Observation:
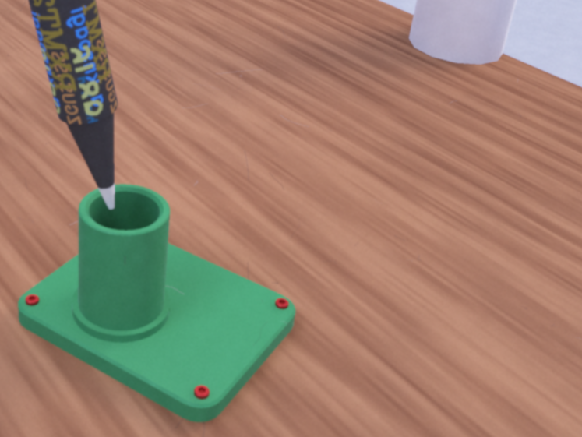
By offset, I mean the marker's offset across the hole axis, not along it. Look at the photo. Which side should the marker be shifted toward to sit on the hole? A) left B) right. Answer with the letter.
B
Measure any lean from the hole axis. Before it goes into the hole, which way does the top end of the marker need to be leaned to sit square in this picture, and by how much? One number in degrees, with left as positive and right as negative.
-12°
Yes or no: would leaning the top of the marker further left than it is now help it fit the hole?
no
